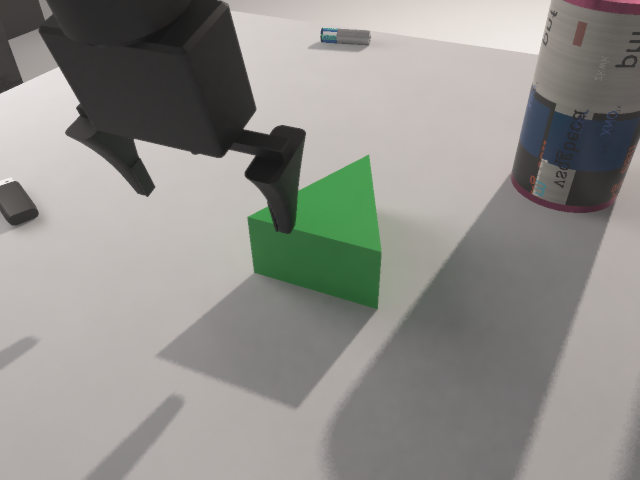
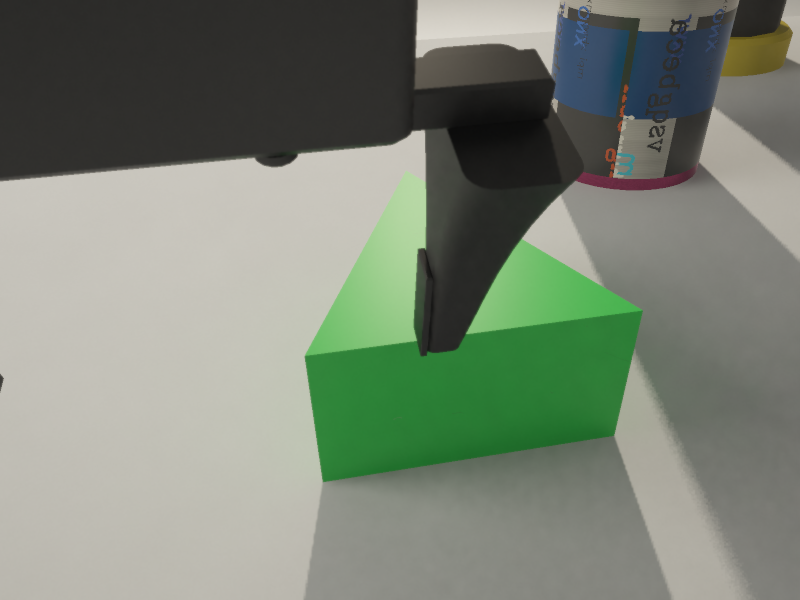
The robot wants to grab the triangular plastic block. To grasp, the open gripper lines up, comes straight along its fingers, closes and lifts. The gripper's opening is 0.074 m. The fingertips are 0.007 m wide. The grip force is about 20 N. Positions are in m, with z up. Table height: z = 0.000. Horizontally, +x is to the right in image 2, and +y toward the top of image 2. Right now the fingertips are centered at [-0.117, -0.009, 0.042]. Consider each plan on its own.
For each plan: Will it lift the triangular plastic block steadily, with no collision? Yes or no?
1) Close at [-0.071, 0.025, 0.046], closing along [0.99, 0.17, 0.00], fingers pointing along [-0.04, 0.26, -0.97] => No
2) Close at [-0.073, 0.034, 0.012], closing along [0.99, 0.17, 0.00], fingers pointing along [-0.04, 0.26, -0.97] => Yes
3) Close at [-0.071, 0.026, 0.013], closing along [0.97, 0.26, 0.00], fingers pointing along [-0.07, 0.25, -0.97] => Yes
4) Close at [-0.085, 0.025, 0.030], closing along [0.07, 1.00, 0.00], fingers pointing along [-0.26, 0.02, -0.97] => No
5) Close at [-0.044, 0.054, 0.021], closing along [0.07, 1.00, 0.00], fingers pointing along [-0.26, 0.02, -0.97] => No
